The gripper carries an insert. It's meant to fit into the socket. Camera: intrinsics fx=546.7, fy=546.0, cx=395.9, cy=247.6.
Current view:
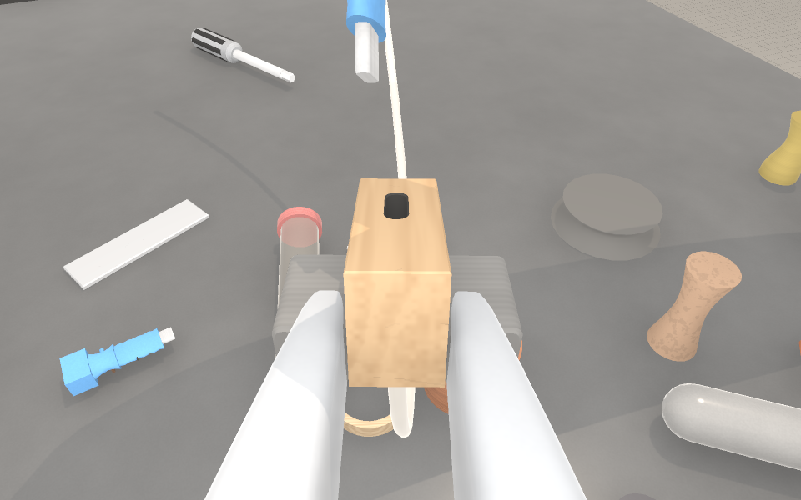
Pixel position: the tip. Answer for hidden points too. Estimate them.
x=367, y=78
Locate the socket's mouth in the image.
x=396, y=205
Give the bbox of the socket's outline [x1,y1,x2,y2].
[385, 193, 407, 218]
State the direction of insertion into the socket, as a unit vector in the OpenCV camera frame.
[0.00, 0.88, 0.48]
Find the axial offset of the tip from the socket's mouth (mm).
16.1 mm
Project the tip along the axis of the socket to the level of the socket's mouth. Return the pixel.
x=370, y=199
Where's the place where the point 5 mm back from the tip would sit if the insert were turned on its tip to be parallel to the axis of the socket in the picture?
x=366, y=34
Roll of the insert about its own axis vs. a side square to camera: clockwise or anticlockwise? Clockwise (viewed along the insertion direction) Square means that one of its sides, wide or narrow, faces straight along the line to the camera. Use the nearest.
Clockwise
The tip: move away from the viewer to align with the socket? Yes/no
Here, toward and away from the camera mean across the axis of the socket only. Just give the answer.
No
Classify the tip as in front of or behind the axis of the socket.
Behind
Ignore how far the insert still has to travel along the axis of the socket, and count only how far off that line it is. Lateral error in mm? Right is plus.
-3.5 mm
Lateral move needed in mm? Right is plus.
3.5 mm
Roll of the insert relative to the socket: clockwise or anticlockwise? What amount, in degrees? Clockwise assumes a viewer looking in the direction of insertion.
Clockwise, 8 deg
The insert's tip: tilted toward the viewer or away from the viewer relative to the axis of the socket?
Toward
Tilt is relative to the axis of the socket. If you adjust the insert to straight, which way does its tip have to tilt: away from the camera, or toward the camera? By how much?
Away from the camera, 21 degrees
